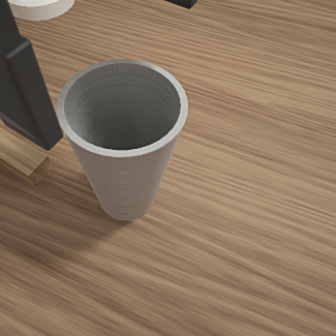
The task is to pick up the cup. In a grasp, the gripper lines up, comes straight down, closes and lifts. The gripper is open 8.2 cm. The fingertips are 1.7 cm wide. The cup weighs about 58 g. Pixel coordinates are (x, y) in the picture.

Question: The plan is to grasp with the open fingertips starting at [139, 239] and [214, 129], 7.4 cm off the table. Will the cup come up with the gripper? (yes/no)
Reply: no
